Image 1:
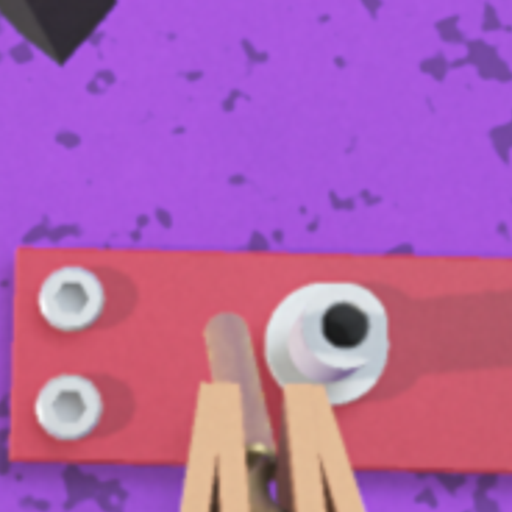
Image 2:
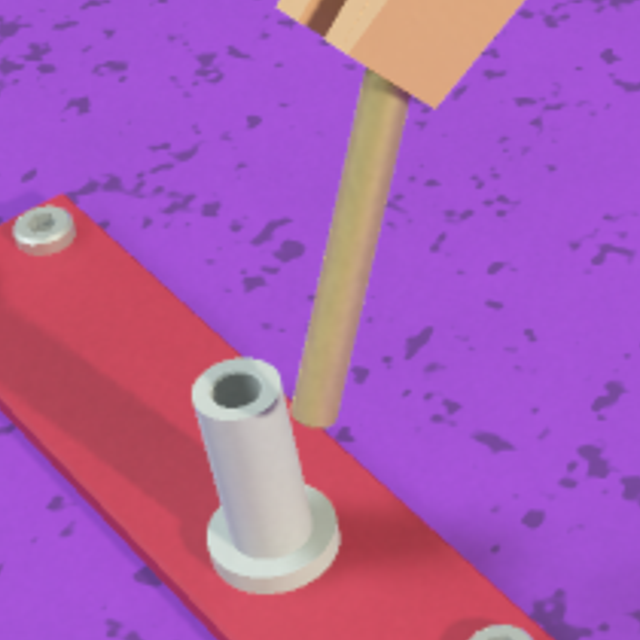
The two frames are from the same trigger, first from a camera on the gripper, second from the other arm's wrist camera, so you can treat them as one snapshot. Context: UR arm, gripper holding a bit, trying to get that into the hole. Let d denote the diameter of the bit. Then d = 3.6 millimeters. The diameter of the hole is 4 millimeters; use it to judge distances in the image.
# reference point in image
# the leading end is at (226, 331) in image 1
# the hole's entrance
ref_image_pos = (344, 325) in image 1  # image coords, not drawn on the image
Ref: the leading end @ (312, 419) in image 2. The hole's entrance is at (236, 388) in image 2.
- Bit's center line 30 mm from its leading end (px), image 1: (255, 477)
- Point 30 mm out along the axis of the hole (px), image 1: (385, 284)
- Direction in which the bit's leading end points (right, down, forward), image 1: [0.01, -0.24, 0.97]
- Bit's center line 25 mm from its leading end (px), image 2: (379, 119)
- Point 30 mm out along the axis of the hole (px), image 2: (159, 84)
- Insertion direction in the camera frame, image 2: [0.05, 0.69, 0.72]
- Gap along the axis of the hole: 3.3 mm
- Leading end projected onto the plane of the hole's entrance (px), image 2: (319, 448)
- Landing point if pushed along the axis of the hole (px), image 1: (224, 335)
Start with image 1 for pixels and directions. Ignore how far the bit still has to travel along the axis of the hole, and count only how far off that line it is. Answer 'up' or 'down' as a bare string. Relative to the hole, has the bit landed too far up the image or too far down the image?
down
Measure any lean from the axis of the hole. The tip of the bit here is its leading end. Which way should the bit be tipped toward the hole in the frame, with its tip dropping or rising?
dropping
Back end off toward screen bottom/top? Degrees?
Toward screen bottom, 25°
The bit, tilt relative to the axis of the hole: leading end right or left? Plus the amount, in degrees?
Left, 1°
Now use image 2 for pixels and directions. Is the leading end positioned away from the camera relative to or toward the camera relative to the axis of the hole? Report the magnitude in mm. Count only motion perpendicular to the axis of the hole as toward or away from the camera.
Toward, 8.8 mm
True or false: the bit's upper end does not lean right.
false
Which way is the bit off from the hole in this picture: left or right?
right
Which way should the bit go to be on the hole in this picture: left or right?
left
